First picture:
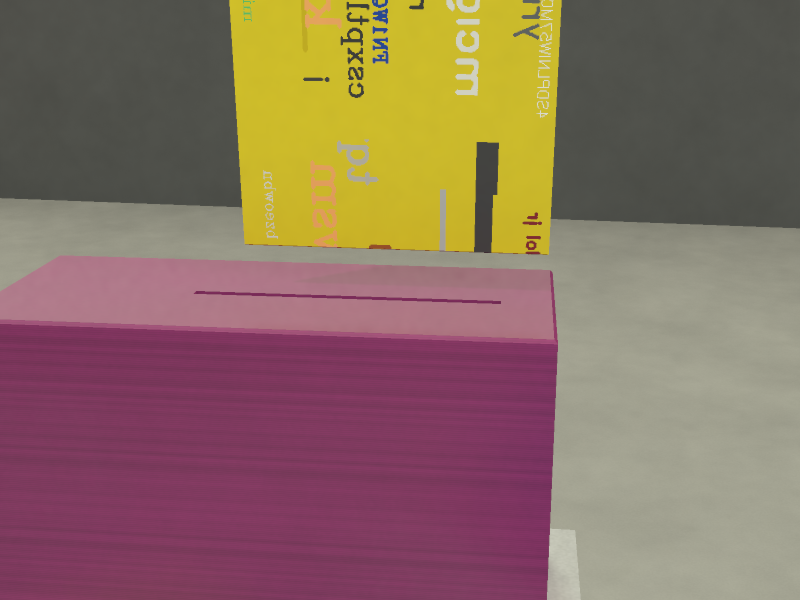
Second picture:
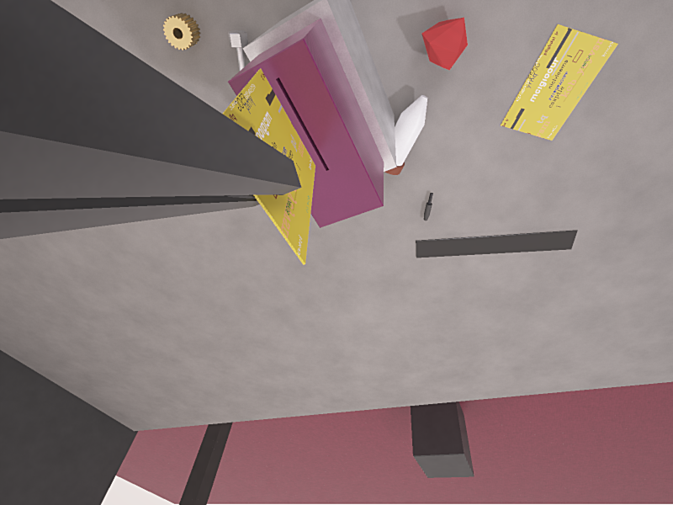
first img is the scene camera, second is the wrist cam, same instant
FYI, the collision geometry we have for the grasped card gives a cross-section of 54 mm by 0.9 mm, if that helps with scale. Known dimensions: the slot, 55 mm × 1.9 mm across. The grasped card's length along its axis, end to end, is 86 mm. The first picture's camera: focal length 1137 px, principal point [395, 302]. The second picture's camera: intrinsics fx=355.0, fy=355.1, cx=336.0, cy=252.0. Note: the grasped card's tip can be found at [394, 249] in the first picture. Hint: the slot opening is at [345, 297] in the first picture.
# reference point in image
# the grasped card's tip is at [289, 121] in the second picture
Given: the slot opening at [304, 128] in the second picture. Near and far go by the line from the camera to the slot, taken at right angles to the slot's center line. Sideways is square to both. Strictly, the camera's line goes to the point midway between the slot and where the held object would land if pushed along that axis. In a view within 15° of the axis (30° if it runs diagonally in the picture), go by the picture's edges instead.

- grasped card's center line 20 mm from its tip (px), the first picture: [394, 138]
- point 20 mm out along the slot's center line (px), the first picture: [344, 186]
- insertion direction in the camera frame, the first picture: [0.00, 0.96, 0.28]
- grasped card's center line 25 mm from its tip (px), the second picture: [284, 138]
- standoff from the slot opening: 8 mm
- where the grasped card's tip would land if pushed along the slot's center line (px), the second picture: [292, 115]
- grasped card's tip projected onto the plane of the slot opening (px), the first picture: [394, 295]
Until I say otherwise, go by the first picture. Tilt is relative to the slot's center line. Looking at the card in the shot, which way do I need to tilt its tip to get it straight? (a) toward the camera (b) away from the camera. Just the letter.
a
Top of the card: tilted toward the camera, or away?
Toward
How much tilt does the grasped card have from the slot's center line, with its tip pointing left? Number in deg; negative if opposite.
-0.6
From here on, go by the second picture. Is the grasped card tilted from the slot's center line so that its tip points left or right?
left
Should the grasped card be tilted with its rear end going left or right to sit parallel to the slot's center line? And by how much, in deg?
3.7 degrees left
